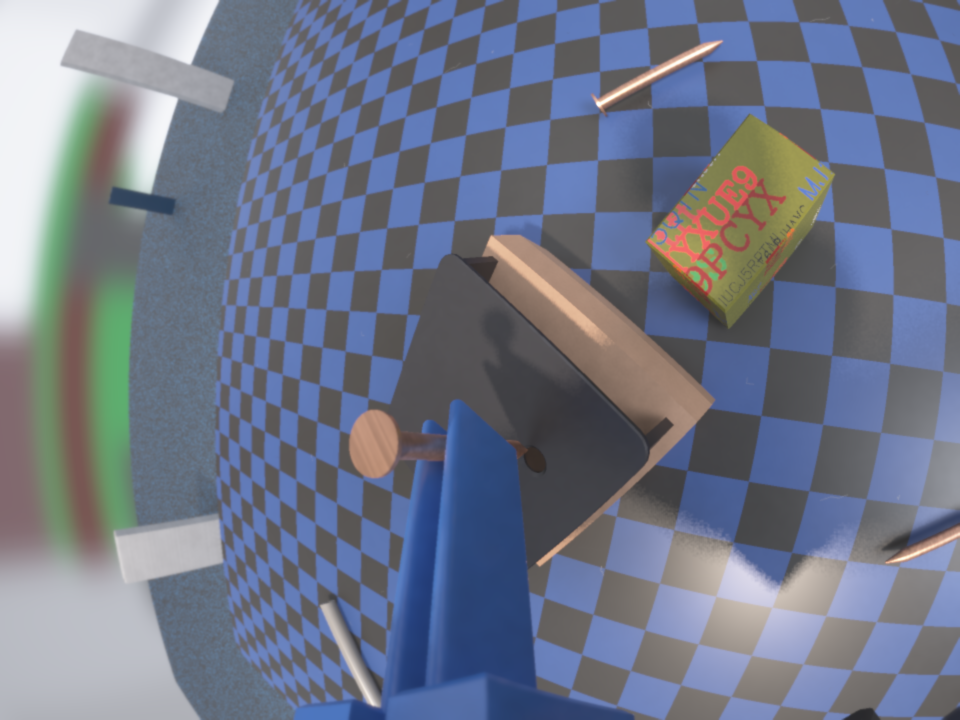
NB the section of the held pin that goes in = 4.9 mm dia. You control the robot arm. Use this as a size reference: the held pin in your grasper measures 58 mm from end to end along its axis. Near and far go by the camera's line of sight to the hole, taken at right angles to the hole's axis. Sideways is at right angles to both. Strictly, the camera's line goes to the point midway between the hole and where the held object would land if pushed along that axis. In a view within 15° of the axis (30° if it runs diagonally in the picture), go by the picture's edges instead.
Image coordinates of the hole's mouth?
(532, 461)

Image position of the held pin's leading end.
(526, 450)

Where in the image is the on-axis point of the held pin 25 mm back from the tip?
(478, 449)

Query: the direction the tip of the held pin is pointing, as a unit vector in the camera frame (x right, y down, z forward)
[0.51, 0.19, 0.84]

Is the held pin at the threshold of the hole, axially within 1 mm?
Yes

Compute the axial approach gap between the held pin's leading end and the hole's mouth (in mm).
0

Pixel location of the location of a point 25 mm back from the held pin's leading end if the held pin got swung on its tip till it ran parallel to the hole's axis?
(457, 488)

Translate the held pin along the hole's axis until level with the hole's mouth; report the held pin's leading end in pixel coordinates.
(527, 449)

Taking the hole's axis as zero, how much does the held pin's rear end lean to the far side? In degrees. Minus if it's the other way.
-25.9

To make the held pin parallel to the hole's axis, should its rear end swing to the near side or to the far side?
Far side

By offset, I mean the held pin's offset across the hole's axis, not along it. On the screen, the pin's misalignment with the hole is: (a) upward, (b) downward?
(a) upward

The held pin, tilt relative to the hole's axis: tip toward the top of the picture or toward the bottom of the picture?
Down
